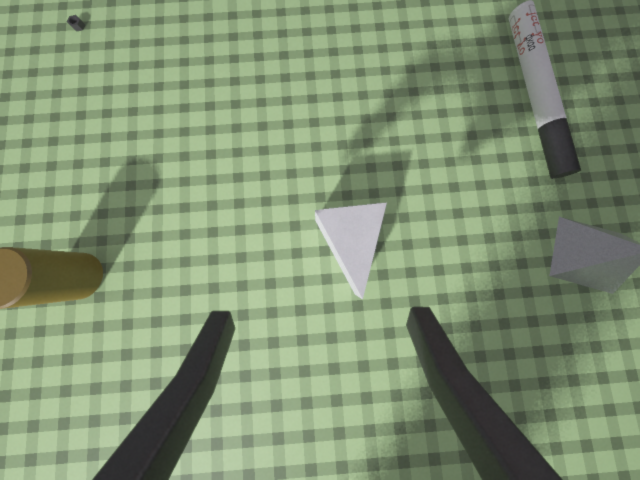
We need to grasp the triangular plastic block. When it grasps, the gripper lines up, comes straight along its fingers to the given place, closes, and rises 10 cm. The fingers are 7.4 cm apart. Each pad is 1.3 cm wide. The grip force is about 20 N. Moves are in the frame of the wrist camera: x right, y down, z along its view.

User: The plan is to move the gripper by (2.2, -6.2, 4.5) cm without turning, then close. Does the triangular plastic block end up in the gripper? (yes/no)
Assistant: no
